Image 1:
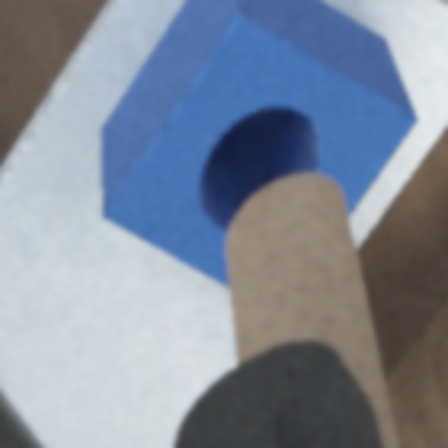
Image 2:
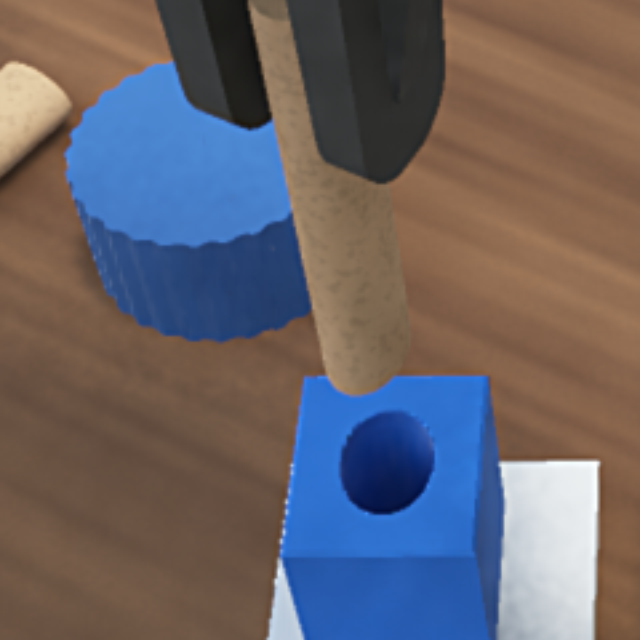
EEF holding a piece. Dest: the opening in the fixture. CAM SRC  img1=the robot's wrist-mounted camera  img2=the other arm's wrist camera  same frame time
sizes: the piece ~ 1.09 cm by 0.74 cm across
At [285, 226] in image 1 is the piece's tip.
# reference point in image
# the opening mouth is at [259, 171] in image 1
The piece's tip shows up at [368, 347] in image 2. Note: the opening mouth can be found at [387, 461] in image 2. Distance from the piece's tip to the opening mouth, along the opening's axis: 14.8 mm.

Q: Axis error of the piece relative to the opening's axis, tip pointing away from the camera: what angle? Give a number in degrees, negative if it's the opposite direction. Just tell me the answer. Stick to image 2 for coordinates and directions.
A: 4
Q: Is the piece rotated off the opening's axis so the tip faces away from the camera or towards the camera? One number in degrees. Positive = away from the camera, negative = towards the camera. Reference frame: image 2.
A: 4
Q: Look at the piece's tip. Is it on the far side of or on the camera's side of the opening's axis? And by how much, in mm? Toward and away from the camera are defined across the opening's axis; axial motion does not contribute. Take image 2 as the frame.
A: 1.6 mm to the far side
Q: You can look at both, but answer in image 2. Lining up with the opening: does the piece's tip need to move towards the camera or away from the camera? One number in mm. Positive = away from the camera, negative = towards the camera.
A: -1.6
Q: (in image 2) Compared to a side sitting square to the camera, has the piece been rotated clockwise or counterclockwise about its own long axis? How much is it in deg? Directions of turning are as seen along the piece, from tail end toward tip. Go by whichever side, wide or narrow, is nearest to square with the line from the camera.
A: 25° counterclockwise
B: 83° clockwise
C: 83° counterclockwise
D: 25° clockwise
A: D
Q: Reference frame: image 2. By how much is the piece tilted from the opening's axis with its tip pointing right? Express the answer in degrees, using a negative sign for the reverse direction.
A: -1
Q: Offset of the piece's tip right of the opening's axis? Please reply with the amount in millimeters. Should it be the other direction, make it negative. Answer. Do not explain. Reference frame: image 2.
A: 0.4
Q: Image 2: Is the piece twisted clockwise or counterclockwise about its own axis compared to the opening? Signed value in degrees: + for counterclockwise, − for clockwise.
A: -13
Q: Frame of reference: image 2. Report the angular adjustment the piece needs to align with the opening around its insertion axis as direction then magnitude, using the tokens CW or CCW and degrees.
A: CCW 13
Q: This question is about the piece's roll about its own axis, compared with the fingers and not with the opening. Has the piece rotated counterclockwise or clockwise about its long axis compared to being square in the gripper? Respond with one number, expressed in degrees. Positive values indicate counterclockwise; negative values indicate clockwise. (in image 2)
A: 14
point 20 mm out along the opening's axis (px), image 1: [279, 271]
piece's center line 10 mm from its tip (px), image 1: [295, 290]
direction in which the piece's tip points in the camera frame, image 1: [0.00, -0.43, 0.90]
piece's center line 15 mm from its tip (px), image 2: [349, 241]
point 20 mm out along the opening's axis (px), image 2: [359, 323]
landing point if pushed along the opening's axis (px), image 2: [388, 447]
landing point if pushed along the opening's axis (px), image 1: [270, 155]
